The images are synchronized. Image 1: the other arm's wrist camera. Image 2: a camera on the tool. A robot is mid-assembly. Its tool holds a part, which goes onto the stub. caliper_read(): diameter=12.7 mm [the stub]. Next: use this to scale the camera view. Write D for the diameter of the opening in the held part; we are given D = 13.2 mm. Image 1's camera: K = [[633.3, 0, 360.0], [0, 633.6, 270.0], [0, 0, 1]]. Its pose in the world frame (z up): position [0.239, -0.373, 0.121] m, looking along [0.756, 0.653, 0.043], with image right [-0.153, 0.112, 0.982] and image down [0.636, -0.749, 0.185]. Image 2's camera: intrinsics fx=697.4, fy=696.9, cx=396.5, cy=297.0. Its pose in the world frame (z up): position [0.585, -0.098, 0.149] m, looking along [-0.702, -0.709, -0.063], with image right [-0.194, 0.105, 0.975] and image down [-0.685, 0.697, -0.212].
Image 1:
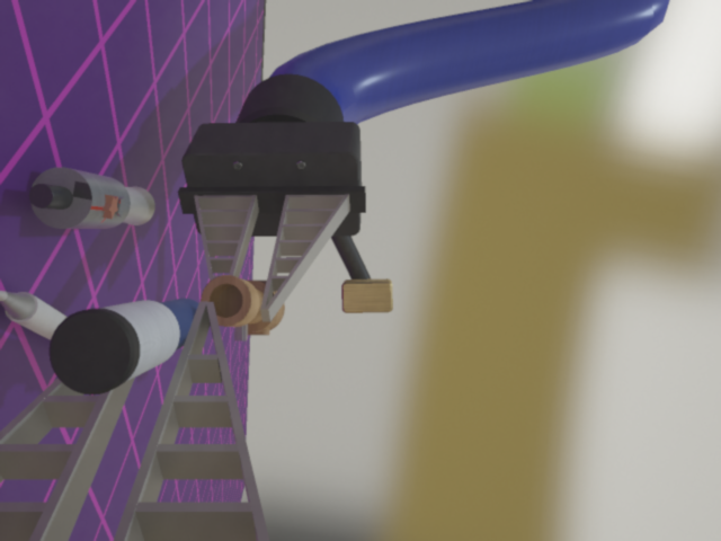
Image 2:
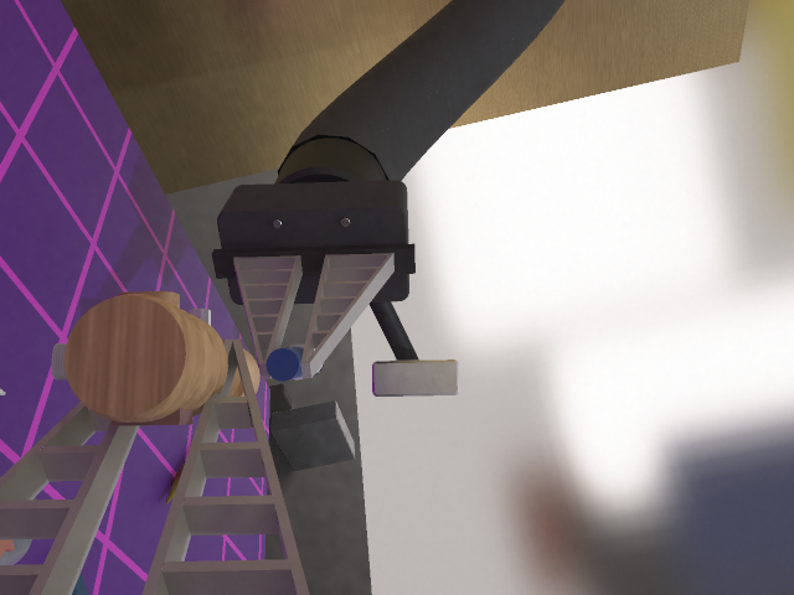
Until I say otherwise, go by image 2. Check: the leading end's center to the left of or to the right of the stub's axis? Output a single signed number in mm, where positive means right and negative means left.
-3
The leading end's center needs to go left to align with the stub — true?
no
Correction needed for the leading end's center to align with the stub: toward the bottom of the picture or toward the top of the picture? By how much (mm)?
1 mm up
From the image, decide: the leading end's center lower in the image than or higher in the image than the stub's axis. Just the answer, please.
lower
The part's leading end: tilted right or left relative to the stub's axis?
left
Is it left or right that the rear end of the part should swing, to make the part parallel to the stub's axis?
left
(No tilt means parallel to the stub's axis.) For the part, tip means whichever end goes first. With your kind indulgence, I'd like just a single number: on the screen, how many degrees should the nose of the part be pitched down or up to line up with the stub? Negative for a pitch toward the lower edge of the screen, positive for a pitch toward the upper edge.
+7°
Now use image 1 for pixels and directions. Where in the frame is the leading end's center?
(226, 300)
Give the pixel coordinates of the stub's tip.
(184, 320)
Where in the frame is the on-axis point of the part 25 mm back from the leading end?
(240, 303)
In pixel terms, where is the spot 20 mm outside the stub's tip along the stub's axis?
(202, 314)
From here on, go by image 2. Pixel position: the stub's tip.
(282, 364)
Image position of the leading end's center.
(225, 378)
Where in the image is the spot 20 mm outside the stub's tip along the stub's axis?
(271, 366)
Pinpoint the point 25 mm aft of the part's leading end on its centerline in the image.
(200, 373)
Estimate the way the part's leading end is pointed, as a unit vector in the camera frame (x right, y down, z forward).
[0.00, 0.17, 0.98]
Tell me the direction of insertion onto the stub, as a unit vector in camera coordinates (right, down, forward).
[0.04, 0.06, 1.00]
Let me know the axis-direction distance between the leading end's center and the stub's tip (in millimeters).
68
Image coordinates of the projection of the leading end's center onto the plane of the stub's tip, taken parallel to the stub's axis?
(275, 368)
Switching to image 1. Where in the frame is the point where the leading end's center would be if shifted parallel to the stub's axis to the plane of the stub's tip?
(174, 315)
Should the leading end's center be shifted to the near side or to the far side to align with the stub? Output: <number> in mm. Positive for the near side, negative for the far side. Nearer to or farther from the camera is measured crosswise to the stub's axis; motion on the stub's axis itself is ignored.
2
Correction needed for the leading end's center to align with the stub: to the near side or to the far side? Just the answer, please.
near side
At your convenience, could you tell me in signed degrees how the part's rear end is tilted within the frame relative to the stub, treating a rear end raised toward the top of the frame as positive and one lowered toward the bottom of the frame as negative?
-7°
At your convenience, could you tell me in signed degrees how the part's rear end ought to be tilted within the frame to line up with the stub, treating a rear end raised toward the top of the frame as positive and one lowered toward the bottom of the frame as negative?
+7°
